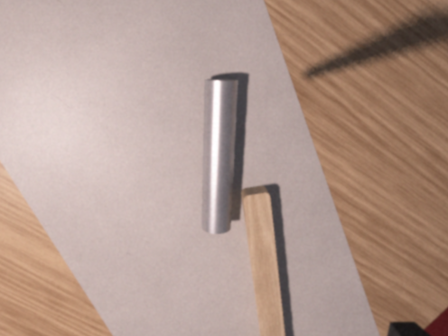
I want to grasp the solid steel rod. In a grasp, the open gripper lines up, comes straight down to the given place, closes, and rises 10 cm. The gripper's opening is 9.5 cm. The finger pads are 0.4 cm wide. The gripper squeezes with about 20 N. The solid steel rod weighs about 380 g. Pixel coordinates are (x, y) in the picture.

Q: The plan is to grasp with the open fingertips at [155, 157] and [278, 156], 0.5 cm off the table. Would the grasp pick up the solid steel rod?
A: Yes
